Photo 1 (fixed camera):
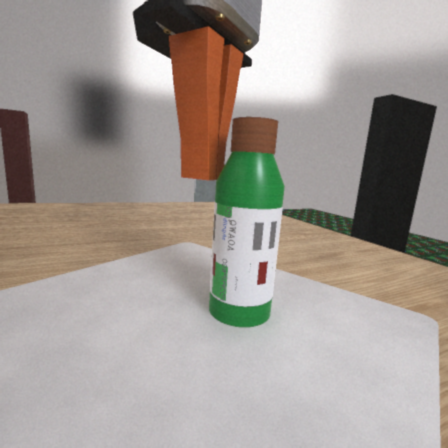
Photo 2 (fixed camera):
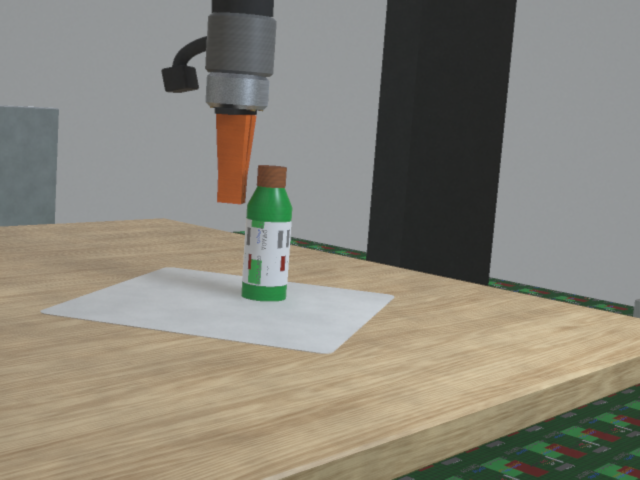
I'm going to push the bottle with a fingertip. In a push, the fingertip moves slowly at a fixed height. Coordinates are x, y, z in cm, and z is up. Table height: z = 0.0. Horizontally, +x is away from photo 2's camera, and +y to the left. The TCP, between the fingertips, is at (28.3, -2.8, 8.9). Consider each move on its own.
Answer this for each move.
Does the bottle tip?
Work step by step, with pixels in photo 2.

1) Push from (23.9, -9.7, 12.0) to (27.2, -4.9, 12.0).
Center of mass: (267, 240)
Path: (303, 180) to (254, 173)
The push is 12.0 cm up, and the edge of the base is 2.2 cm past the center of mass.
Tipping takes table friction over about 0.2, and most tables have more.
Answer: Yes.

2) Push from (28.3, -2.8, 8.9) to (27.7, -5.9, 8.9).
Center of mass: (267, 240)
Path: (231, 202) to (262, 205)
The push is 8.9 cm up, and the edge of the base is 2.2 cm past the center of mass.
Tipping takes table friction over about 0.2, and most tables have more.
Answer: Yes.
